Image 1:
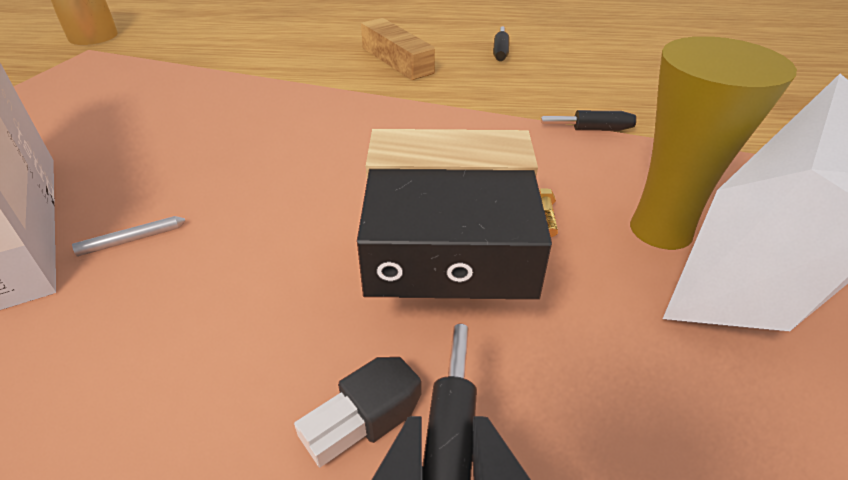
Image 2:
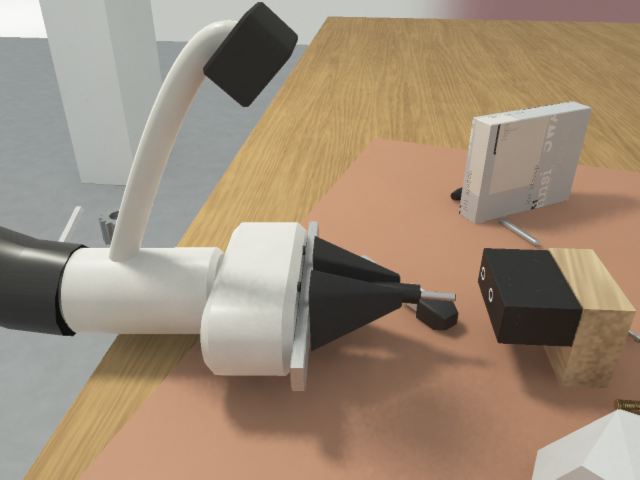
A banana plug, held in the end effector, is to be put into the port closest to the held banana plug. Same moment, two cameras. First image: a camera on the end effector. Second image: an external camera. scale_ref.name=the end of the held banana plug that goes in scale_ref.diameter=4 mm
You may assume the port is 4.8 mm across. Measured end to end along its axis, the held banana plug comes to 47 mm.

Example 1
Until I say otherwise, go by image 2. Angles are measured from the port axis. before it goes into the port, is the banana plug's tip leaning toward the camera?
yes
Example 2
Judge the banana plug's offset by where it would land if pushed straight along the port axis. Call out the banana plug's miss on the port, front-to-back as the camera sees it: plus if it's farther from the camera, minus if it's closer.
+1.6 mm
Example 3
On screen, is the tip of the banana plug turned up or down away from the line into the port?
down
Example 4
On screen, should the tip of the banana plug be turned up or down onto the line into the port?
up
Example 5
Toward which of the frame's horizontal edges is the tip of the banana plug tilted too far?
Toward the bottom edge
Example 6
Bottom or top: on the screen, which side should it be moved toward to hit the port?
top
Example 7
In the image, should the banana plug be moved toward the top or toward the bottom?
Top
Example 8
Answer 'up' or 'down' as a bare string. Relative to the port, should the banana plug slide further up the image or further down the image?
up
